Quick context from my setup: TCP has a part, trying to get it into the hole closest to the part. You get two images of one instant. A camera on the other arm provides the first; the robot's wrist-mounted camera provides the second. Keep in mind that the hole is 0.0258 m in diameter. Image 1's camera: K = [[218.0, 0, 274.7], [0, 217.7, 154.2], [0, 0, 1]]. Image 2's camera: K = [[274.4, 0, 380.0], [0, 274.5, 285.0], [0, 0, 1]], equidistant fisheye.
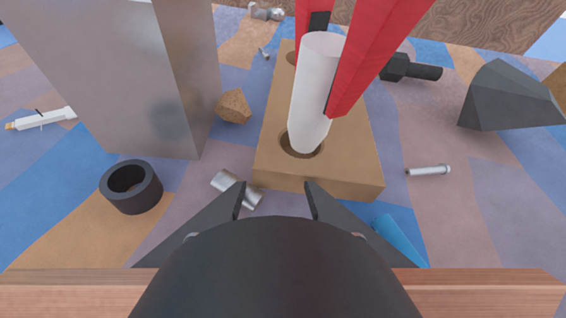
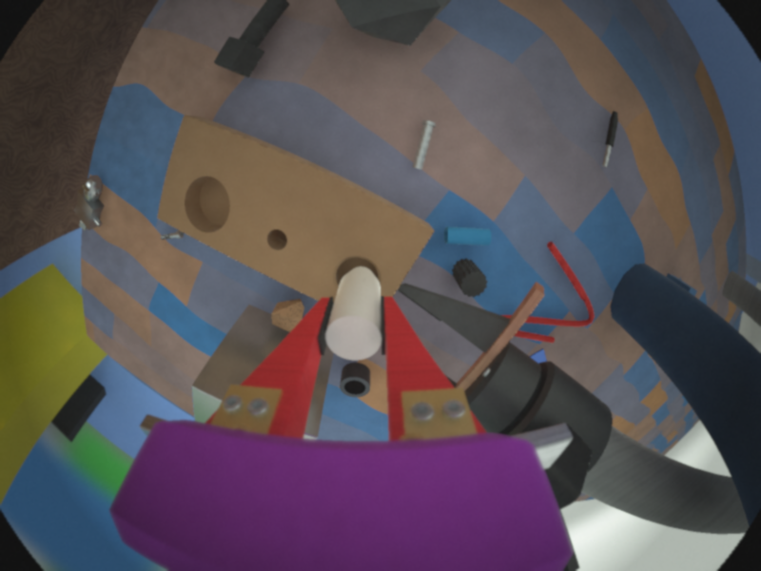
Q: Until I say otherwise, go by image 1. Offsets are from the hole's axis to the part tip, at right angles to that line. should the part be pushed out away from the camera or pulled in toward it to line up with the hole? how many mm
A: pushed out away from the camera, 2.1 mm
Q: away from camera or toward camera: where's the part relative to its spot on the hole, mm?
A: toward camera, 2.1 mm
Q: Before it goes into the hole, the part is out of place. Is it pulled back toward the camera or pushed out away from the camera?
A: Pulled back
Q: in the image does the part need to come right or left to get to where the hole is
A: left
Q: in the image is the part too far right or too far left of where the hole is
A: too far right
